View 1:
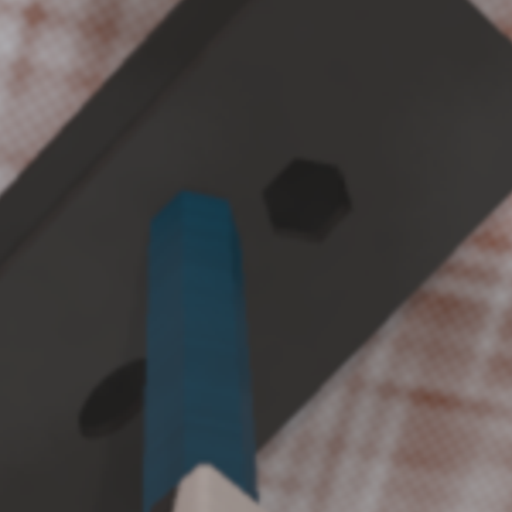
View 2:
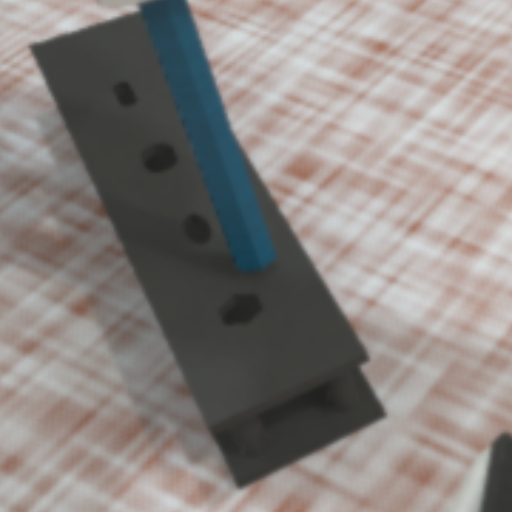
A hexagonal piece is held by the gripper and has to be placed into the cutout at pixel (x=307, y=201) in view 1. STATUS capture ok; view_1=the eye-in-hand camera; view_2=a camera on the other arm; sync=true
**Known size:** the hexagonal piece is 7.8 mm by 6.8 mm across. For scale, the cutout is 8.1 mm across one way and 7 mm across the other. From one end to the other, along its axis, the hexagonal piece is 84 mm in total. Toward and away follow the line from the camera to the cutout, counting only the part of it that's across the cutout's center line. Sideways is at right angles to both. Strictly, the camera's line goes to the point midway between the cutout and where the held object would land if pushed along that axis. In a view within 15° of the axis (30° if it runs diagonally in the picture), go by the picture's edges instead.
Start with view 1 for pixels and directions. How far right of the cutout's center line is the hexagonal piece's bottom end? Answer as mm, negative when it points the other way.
-9

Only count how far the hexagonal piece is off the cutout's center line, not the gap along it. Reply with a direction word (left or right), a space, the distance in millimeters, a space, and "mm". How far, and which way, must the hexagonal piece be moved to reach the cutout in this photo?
right 9 mm

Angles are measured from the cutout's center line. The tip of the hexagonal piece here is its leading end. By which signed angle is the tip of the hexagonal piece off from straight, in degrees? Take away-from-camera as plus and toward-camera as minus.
-2°

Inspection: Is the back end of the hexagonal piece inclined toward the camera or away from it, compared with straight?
The back end is inclined 2° away from the camera.

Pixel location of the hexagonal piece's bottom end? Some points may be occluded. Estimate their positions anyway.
(195, 228)

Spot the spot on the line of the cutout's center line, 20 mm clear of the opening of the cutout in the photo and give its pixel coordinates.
(356, 281)

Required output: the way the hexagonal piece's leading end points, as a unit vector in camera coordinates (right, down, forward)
[-0.05, -0.45, 0.89]

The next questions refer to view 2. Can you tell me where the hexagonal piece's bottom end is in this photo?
(256, 260)

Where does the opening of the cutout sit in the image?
(240, 309)

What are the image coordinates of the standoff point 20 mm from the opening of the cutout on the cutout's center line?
(208, 233)

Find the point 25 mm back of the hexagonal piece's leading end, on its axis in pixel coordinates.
(215, 149)

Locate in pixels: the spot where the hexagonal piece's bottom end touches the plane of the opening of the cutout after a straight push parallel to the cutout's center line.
(258, 267)

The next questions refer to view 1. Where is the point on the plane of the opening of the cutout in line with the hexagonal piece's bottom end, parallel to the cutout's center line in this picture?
(192, 221)
